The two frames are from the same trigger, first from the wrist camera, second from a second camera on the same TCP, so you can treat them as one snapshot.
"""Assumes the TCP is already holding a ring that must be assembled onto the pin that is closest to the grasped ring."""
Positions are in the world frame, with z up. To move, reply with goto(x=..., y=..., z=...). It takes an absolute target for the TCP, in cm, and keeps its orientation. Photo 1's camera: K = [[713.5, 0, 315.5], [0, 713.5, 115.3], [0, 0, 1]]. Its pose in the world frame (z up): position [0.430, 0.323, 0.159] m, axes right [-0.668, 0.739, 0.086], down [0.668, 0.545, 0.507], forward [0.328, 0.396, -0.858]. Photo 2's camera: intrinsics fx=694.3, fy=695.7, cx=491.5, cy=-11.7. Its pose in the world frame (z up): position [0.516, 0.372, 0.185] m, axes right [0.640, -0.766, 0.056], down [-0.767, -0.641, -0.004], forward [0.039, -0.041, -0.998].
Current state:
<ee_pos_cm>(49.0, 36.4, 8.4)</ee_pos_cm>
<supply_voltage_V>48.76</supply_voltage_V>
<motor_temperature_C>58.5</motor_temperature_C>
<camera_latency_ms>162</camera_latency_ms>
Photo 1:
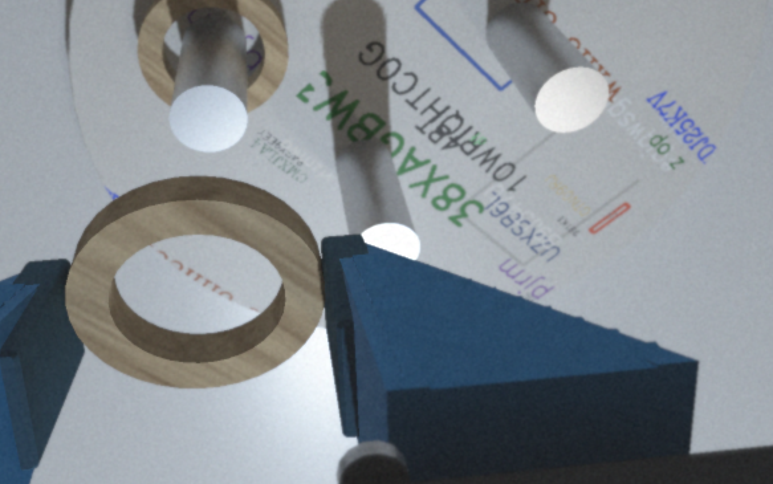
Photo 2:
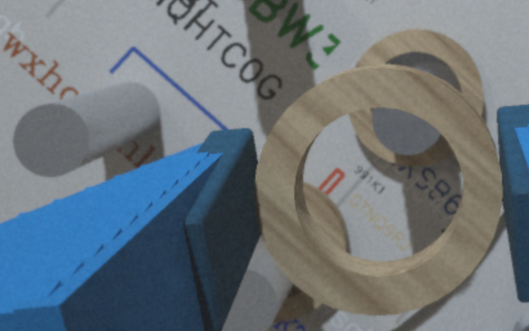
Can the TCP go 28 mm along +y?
goto(x=49.0, y=39.2, z=8.4)
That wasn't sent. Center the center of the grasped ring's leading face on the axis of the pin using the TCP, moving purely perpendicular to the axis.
goto(x=49.1, y=36.4, z=8.4)
